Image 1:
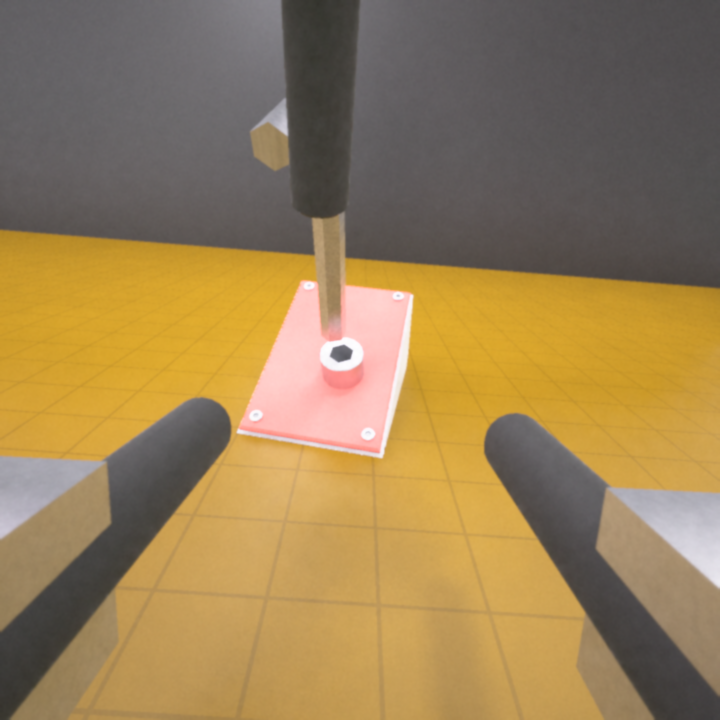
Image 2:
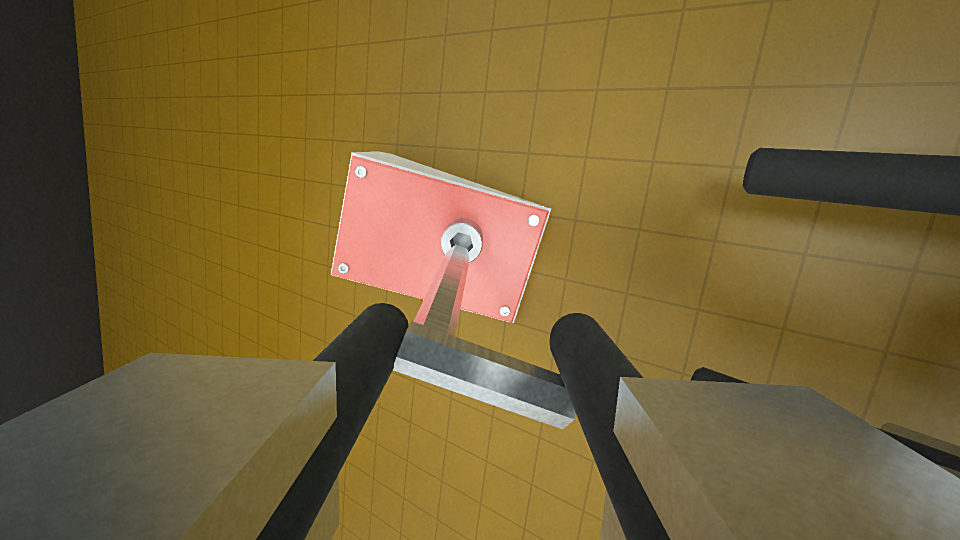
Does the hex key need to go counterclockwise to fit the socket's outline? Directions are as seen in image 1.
Yes

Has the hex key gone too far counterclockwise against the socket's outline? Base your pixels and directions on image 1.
No

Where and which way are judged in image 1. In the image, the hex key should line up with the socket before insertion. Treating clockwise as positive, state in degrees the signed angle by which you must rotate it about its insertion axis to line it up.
-5°

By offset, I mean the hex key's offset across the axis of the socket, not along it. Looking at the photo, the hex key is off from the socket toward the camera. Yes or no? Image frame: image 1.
No

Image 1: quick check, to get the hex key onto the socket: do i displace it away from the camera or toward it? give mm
toward the camera, 1 mm

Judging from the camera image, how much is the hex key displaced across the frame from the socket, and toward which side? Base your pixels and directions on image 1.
2 mm toward the left

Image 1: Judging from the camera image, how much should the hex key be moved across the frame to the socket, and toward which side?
2 mm toward the right

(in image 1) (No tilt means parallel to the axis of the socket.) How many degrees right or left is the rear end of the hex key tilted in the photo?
2° right.

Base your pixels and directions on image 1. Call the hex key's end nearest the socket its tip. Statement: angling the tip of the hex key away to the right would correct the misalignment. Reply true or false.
true
